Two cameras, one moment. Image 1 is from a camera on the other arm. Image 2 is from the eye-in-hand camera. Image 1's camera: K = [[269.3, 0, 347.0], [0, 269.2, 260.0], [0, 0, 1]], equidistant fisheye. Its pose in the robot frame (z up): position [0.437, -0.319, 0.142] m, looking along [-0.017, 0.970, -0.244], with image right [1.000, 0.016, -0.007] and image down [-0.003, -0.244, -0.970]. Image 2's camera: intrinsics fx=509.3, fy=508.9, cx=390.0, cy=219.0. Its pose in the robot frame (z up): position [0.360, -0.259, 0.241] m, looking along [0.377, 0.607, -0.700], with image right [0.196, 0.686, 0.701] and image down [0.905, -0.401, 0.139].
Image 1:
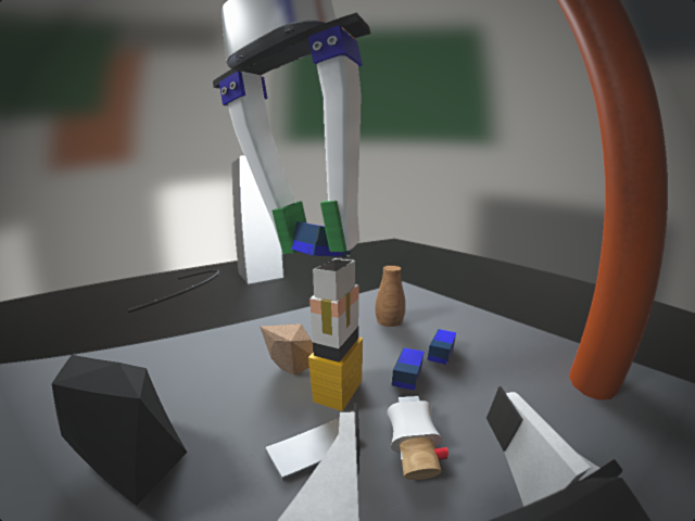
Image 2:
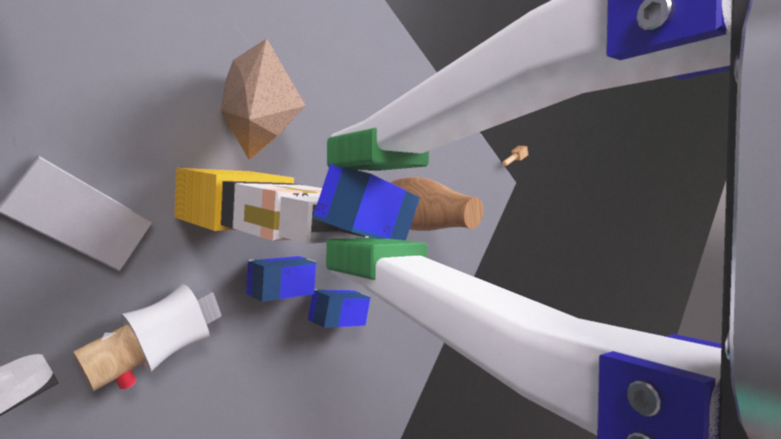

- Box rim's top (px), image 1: (335, 264)
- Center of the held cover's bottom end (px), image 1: (321, 253)
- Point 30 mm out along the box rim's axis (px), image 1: (334, 215)
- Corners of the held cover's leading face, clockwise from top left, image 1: (291, 249), (327, 251), (349, 257), (313, 255)
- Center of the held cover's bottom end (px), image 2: (350, 201)
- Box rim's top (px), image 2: (340, 221)
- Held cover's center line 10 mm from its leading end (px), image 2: (372, 208)
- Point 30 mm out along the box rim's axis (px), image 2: (399, 235)
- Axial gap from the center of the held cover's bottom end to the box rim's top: 7 mm
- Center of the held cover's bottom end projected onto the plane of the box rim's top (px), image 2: (337, 199)
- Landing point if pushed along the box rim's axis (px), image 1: (321, 264)

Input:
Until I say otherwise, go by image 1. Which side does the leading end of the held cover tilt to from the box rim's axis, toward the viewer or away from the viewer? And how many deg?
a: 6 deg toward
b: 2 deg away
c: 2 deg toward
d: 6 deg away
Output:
a

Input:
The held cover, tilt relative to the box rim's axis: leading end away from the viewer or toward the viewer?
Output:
Toward

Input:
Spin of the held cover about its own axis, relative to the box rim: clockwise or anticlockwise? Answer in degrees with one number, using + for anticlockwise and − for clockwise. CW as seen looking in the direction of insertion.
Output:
-14

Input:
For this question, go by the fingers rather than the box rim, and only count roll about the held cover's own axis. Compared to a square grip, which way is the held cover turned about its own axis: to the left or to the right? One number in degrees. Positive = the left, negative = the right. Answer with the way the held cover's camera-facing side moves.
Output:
12

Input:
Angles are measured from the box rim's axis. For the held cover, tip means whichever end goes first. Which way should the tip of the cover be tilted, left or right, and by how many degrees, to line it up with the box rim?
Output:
Right, 12 degrees
